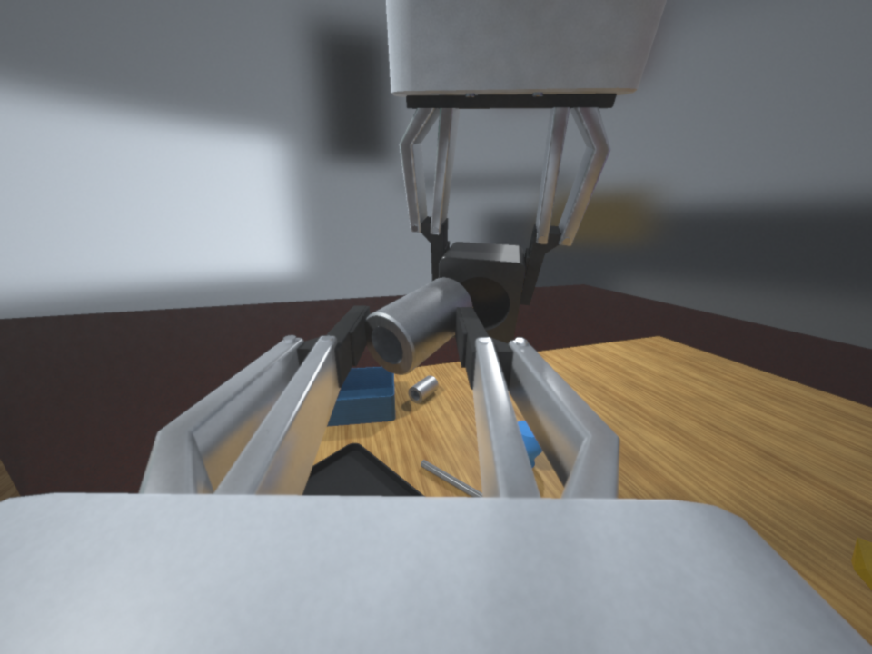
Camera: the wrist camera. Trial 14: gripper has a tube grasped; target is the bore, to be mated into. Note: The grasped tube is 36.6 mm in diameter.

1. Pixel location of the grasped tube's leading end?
(448, 304)

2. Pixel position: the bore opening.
(479, 305)

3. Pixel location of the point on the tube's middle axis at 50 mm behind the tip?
(398, 337)

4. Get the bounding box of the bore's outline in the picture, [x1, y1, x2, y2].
[450, 277, 510, 330]

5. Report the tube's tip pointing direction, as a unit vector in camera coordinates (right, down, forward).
[0.58, -0.40, 0.71]

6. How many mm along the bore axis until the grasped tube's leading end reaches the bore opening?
16 mm

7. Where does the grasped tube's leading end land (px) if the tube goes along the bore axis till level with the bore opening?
(452, 295)

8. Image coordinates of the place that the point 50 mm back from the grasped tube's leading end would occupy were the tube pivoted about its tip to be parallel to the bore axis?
(429, 343)

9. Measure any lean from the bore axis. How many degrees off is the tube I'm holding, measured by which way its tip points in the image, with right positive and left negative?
20°

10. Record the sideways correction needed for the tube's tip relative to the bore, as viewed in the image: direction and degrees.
Left, 20°

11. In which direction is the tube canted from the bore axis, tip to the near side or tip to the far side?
near side

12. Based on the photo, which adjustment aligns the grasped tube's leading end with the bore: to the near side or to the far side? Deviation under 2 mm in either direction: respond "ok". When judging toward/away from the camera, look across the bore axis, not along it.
ok

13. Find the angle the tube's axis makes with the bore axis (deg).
21°
